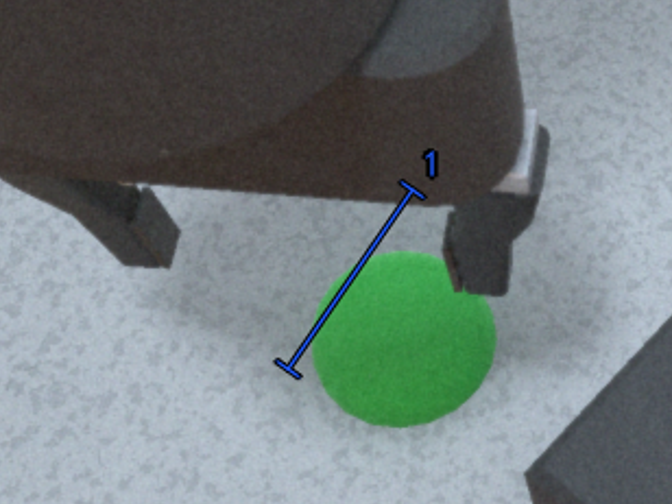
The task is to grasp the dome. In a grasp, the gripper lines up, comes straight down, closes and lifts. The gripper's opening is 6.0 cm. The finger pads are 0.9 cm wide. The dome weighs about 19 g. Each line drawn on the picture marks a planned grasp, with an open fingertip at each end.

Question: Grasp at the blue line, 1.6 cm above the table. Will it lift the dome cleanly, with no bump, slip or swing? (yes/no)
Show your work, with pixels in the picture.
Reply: Open fingertips: (288, 369) and (412, 190)
Way in: clear.
The fingers overlap it by 0.6 cm from their tips.
They meet a corner or a slope.
That's too steep for friction to hold.
Answer: no
